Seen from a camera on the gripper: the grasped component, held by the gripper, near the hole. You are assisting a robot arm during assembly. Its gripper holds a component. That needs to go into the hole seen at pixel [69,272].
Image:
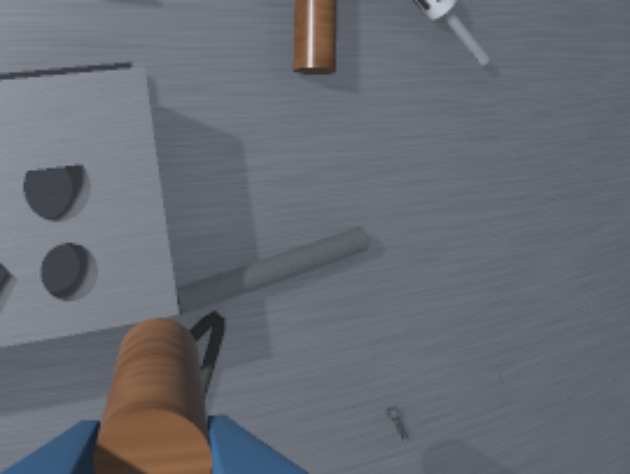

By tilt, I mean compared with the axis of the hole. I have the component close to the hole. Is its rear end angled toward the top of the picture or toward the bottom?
Bottom
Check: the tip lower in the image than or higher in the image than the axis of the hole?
Lower
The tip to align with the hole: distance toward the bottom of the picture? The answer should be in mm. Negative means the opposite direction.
-13.4
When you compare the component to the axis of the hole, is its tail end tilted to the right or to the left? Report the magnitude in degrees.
Left, 20°
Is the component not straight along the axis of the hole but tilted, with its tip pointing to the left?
No
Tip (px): x=159, y=355
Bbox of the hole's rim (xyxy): [40, 243, 97, 301]
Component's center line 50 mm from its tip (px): x=155, y=421
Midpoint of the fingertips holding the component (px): x=154, y=436
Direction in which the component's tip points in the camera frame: [-0.05, 0.10, 0.99]
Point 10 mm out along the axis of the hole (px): x=75, y=274
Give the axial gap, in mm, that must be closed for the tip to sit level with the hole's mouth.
Unclear from nearly end-on: about 85 to 116 mm. A look from the side would settle it.
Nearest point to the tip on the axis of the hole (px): x=151, y=304
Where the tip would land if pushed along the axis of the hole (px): x=75, y=309
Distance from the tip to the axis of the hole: 13.6 mm
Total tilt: 20°
